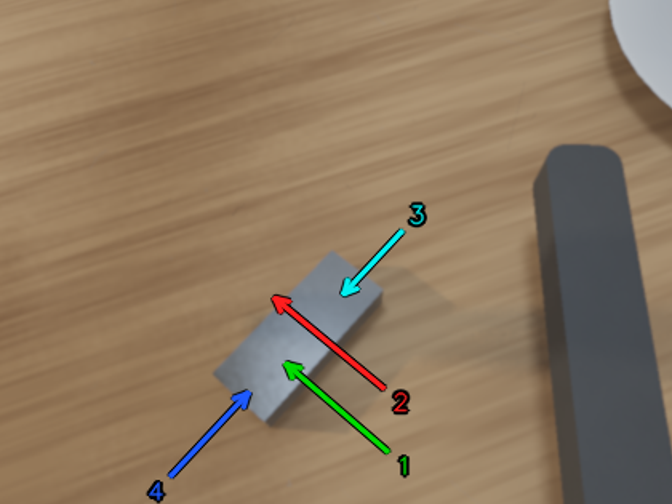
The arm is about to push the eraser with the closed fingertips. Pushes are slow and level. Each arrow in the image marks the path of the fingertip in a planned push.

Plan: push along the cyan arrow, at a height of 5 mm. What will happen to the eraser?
It slides along with almost no turn.
